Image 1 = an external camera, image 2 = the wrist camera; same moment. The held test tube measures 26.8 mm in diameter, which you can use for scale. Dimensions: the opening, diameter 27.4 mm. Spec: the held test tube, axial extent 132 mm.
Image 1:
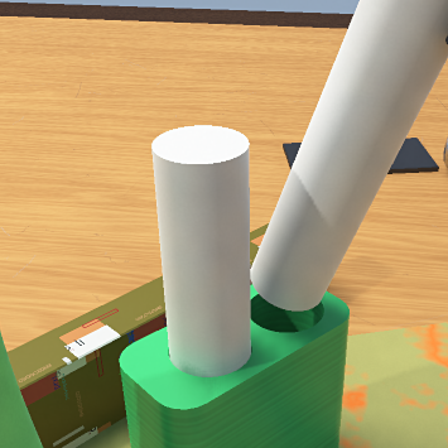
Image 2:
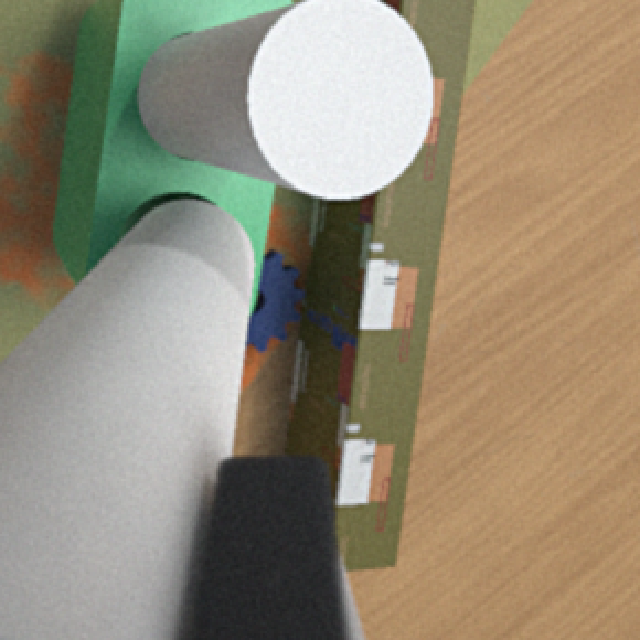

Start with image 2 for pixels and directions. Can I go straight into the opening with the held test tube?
Not yet. Tilt the held test tube's tail end 20° to the right, pivoting on its tip. Then push it straight in.

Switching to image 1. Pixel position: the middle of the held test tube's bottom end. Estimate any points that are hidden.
(286, 283)

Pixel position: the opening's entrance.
(285, 309)

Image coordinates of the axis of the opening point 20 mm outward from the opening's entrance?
(286, 261)

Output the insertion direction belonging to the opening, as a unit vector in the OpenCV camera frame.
[0.00, 0.84, 0.54]

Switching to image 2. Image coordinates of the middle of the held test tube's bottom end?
(190, 262)

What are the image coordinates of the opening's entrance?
(177, 253)

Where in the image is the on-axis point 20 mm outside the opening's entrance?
(201, 271)

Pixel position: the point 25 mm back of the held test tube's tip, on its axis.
(175, 293)

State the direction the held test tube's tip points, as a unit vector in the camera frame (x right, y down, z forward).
[0.00, -0.20, 0.98]

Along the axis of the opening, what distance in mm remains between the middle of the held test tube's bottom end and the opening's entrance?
11 mm

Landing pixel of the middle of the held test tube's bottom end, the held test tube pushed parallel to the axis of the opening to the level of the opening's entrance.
(177, 253)

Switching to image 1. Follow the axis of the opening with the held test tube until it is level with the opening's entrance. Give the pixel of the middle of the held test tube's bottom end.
(285, 309)
